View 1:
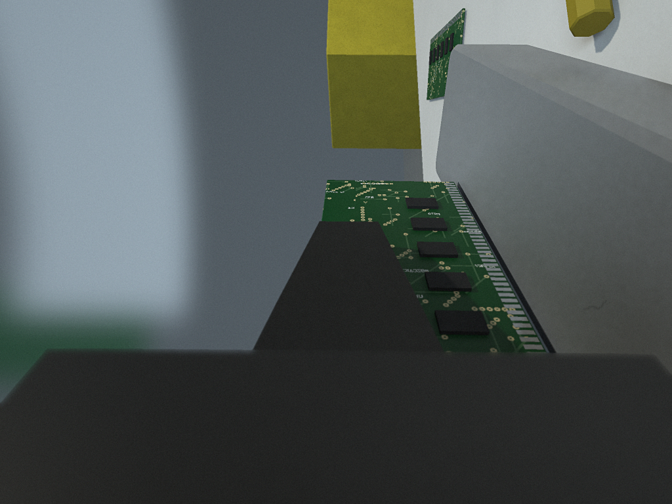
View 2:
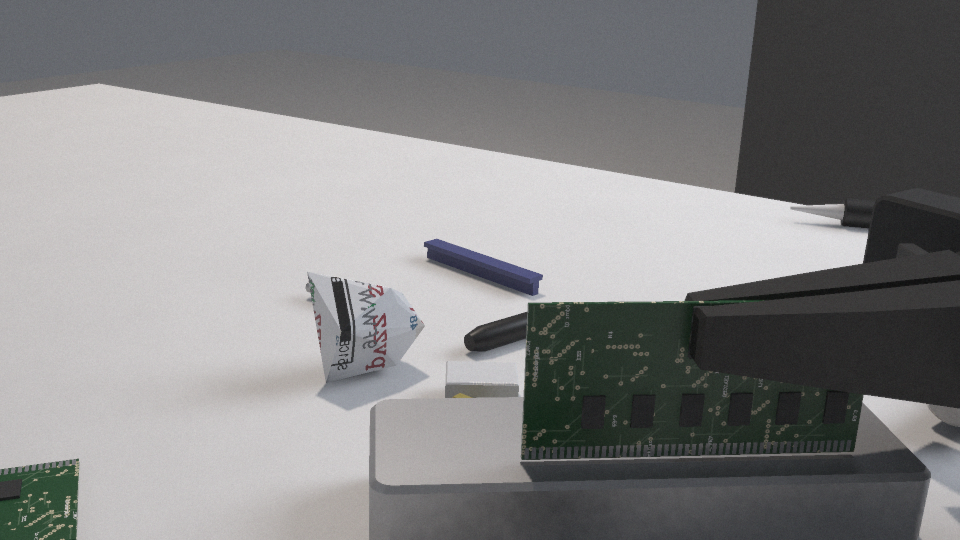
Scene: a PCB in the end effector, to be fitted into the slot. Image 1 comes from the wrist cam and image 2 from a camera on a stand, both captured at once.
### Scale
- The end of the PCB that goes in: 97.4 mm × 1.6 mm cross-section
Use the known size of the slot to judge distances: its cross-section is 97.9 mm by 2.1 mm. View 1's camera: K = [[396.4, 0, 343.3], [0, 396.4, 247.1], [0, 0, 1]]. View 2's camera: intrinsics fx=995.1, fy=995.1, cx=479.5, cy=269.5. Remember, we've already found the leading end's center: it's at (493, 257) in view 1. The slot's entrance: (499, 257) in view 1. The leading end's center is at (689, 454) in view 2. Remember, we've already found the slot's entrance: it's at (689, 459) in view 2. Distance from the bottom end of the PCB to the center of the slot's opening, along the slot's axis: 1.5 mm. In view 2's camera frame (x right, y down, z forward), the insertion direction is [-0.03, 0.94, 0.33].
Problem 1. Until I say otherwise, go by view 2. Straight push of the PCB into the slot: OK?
Yes. It's lined up and straight, so guide it straight in.
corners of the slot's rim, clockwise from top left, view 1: (459, 183), (590, 411), (586, 418), (458, 188)
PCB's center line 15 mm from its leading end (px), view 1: (436, 256)
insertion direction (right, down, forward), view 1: [1.00, 0.01, -0.01]
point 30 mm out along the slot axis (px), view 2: (700, 364)
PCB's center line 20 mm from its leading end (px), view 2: (696, 391)
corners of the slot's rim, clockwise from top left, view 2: (527, 461), (844, 454), (847, 458), (528, 465)
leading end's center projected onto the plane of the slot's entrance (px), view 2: (689, 459)
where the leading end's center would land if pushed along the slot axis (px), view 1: (499, 257)
